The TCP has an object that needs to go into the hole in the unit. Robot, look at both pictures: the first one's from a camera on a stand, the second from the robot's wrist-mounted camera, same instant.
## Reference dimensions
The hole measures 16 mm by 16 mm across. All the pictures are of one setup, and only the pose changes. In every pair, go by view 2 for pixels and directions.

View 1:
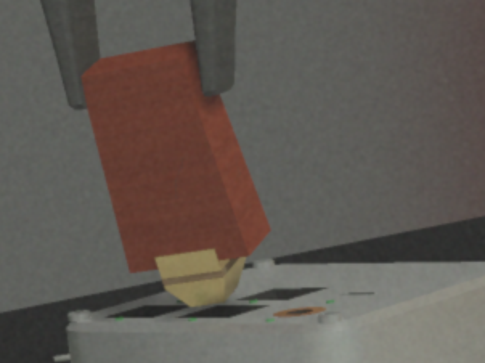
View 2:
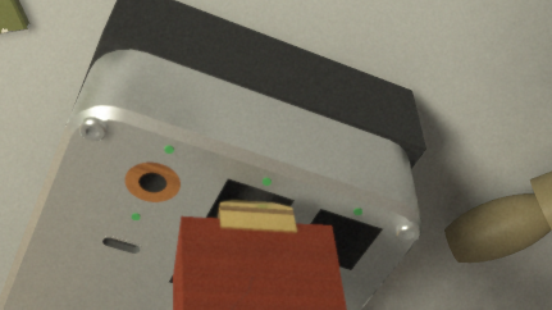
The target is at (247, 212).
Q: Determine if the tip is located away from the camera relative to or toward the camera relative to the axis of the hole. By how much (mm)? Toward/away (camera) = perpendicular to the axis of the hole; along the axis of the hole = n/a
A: Toward, 2.8 mm
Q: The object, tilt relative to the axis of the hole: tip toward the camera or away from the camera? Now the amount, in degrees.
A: Away, 15°
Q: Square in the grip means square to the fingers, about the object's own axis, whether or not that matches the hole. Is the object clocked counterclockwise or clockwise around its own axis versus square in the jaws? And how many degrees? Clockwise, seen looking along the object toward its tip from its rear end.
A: Clockwise, 9°
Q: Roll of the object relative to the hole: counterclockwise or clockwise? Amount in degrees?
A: Counterclockwise, 15°
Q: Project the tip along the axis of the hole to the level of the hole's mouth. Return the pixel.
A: (250, 203)
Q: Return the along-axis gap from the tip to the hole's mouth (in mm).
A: 4.0 mm

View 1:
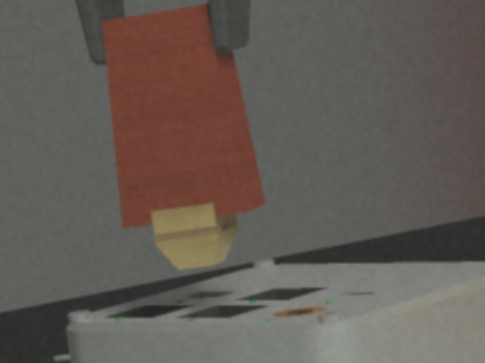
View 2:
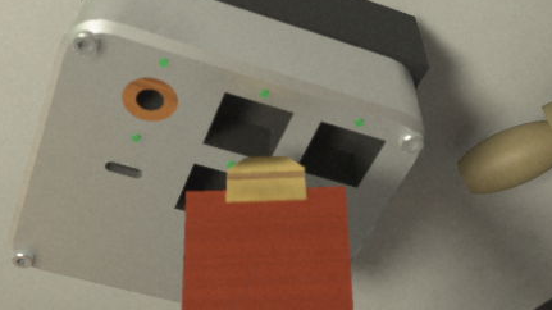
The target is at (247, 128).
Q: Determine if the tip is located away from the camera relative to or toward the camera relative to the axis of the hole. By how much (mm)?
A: Away, 1.9 mm
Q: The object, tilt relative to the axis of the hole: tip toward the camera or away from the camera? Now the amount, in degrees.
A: Toward, 1°
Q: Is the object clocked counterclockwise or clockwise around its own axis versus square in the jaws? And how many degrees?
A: 0°
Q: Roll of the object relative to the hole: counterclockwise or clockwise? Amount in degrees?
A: Counterclockwise, 21°
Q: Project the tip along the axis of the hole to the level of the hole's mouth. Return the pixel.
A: (267, 136)
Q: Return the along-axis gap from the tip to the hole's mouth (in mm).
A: 10.7 mm

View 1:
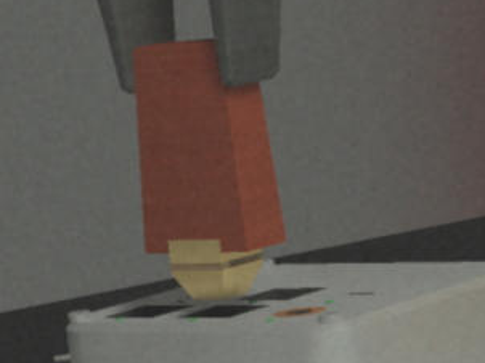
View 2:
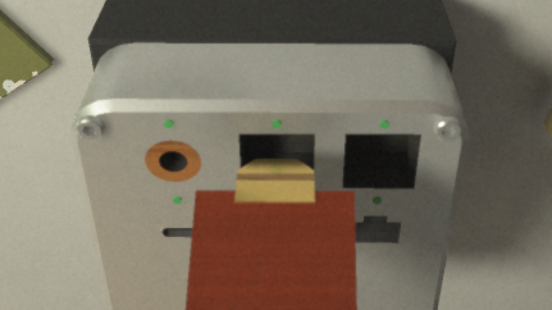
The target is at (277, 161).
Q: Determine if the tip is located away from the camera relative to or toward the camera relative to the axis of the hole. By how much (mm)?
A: 0.0 mm
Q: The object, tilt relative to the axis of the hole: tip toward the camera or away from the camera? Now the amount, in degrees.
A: 0°
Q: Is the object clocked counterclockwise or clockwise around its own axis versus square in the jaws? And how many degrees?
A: 0°
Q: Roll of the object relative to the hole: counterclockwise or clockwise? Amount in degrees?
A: 0°
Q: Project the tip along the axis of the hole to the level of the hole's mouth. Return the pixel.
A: (277, 161)
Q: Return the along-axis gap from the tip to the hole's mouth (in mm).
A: 3.5 mm

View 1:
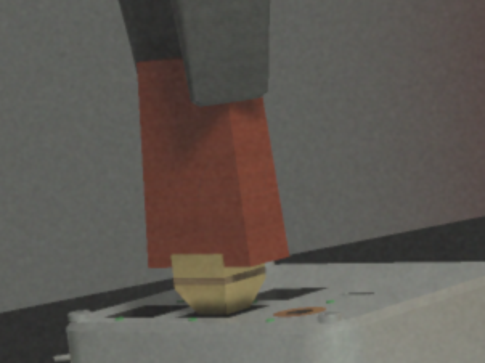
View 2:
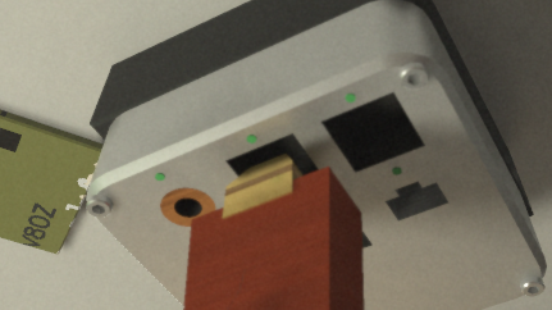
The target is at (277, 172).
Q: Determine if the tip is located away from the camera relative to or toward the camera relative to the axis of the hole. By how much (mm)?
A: Away, 0.3 mm
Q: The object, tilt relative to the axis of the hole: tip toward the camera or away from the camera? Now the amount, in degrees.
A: 0°
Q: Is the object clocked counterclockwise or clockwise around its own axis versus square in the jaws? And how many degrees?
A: Counterclockwise, 29°
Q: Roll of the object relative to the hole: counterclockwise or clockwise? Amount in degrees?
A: 0°
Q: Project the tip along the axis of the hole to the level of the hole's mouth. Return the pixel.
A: (277, 173)
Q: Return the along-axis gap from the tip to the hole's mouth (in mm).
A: 0.2 mm

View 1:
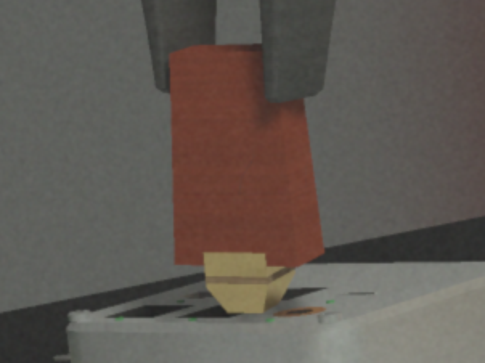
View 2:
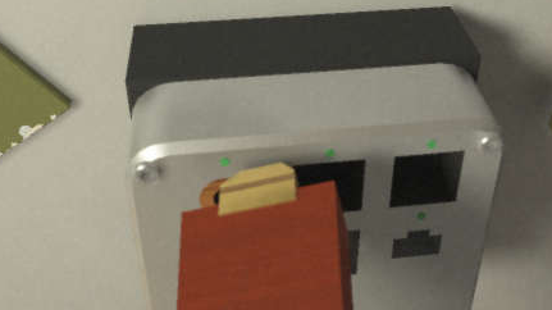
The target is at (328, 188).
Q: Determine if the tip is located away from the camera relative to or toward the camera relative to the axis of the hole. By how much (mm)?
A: Toward, 7.6 mm
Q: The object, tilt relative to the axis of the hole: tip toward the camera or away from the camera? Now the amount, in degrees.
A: Away, 3°
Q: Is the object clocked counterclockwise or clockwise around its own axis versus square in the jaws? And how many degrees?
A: Counterclockwise, 13°
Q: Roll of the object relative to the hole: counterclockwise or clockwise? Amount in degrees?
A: Counterclockwise, 13°
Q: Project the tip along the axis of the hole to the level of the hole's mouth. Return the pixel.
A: (265, 174)
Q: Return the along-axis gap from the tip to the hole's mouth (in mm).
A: 1.9 mm

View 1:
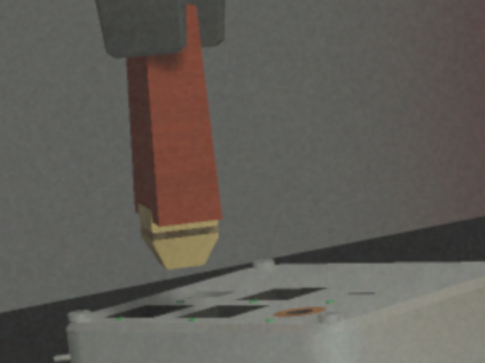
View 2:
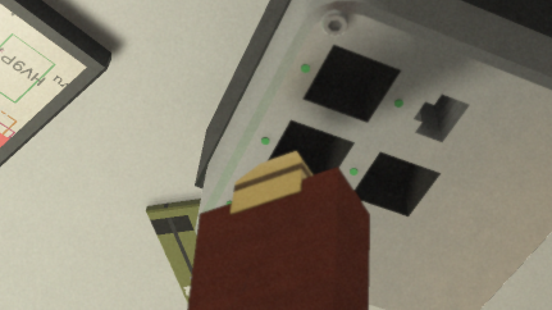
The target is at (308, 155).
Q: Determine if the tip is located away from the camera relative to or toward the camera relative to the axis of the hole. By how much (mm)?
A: Toward, 6.9 mm
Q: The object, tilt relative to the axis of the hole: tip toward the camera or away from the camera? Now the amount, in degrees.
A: Toward, 2°
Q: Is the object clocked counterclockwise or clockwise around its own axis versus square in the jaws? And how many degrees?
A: Counterclockwise, 28°
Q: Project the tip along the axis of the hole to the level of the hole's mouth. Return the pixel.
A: (289, 131)
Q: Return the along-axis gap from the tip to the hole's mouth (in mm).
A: 12.1 mm
